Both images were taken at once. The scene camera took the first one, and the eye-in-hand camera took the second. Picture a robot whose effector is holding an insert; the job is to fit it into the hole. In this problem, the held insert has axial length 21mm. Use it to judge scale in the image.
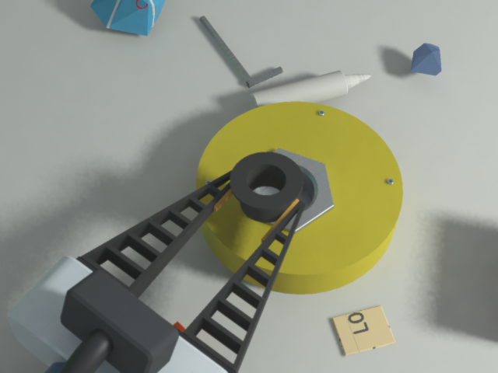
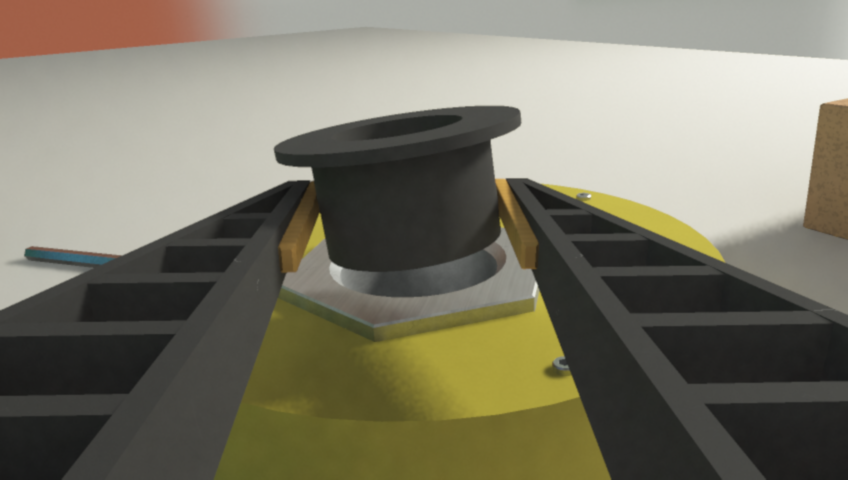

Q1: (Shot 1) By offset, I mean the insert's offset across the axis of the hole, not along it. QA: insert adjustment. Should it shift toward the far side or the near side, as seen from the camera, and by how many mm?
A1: Far side, 18.5 mm
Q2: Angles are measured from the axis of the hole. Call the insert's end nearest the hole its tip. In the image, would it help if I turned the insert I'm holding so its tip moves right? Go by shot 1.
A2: No
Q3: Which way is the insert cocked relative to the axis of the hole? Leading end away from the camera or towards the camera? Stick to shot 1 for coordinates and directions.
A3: Towards
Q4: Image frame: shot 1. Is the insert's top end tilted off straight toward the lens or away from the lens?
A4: Away from the lens, 5 degrees.
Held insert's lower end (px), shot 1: (266, 201)
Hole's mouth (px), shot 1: (286, 188)
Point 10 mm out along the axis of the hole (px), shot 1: (287, 179)
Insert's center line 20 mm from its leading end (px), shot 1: (266, 180)
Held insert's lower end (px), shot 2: (414, 240)
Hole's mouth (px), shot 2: (417, 259)
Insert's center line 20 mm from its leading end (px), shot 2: (397, 130)
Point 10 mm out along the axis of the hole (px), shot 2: (414, 215)
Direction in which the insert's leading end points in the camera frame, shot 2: [0.14, 0.95, 0.29]
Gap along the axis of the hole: 12.6 mm
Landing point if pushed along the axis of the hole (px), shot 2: (419, 303)
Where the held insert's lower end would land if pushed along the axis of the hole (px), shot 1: (265, 212)
